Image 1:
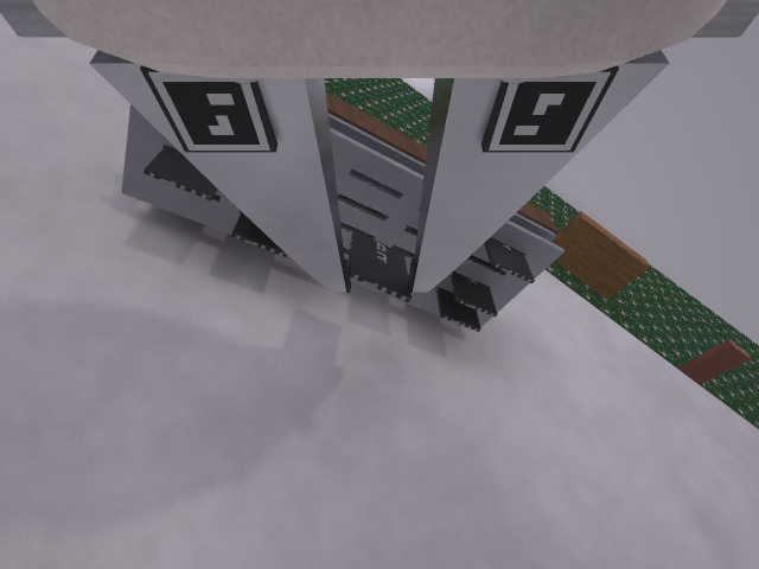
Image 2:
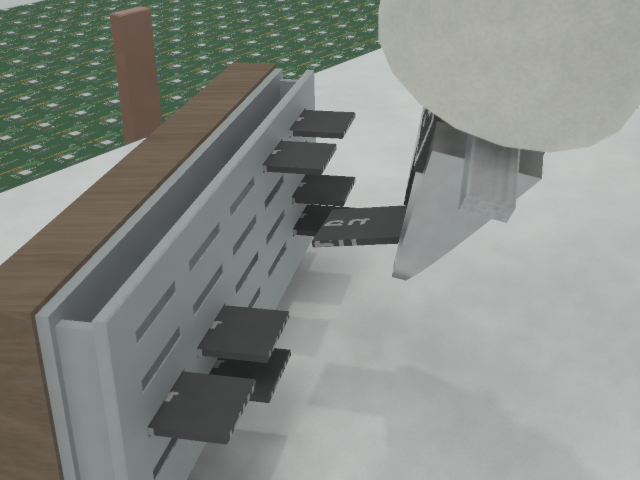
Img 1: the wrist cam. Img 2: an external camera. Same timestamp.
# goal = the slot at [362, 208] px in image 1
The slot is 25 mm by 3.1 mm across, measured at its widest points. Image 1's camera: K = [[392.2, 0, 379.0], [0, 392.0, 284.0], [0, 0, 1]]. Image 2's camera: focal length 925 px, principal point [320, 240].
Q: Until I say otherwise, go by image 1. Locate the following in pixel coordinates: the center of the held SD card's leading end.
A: [377, 243]

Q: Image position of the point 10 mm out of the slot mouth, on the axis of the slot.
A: [362, 220]

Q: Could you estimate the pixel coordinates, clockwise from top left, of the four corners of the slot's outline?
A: [338, 193], [388, 216], [385, 221], [335, 199]

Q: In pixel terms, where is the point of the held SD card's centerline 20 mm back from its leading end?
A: [379, 269]

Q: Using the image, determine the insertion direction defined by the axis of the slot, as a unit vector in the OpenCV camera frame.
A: [0.00, -0.68, 0.73]

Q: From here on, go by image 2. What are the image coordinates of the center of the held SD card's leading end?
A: [322, 227]

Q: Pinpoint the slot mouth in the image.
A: [245, 234]

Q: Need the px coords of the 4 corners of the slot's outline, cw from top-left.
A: [256, 214], [256, 222], [233, 257], [233, 248]

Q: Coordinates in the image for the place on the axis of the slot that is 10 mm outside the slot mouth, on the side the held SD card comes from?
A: [276, 237]

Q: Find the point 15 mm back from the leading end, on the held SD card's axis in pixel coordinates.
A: [369, 225]

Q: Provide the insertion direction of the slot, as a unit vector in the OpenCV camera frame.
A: [-0.98, -0.08, 0.20]

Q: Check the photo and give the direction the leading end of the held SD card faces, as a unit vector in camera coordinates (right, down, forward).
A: [-0.95, 0.05, 0.32]

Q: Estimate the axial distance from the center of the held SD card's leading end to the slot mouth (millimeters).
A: 23

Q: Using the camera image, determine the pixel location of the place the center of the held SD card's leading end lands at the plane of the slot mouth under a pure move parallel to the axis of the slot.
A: [251, 222]

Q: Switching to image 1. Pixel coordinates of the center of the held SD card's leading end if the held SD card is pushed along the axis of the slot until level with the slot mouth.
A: [377, 213]

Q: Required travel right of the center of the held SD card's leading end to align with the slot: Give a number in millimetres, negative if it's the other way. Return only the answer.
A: -7

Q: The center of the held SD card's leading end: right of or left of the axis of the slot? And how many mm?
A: 7 mm right

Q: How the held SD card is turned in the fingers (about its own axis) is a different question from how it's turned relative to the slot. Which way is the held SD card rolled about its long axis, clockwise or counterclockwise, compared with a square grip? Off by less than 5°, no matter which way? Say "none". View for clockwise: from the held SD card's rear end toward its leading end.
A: clockwise

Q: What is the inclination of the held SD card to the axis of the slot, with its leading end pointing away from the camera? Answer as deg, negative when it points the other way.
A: 9.5

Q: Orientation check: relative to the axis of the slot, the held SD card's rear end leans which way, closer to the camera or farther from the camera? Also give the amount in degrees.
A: 9.5° closer

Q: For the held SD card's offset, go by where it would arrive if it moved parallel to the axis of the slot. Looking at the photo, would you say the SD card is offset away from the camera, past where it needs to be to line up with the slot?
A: Yes
